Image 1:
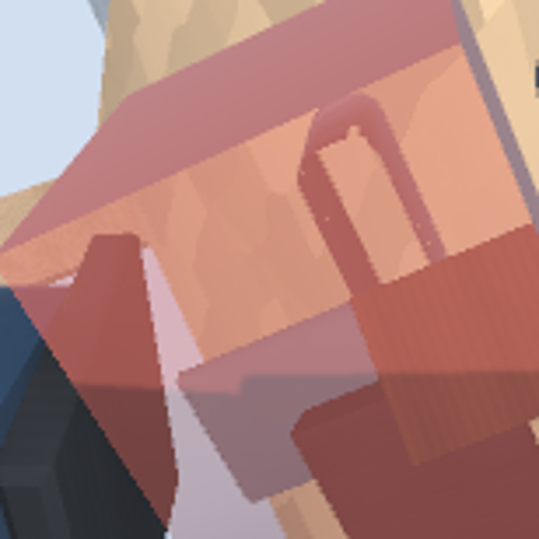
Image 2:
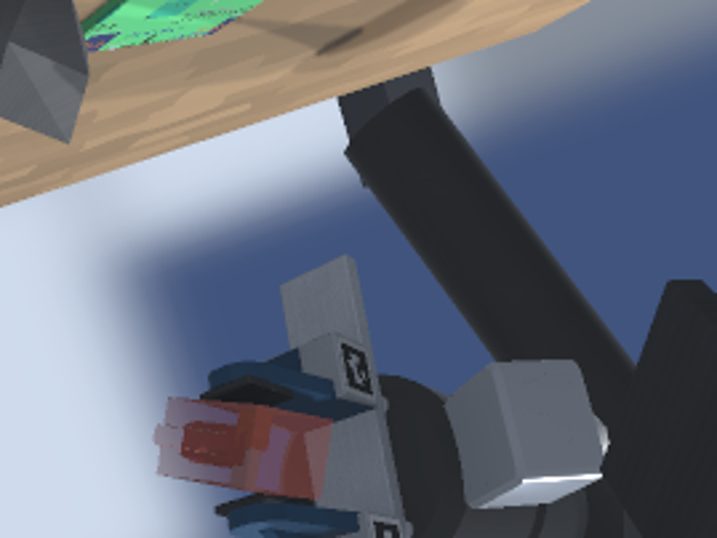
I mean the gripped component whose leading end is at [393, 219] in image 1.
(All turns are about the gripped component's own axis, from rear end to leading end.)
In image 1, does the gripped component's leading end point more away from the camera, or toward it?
away
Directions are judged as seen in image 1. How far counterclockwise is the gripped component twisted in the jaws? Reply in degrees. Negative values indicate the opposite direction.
23.0
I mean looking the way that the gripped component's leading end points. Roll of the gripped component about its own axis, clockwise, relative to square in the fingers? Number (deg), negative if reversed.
-23.0
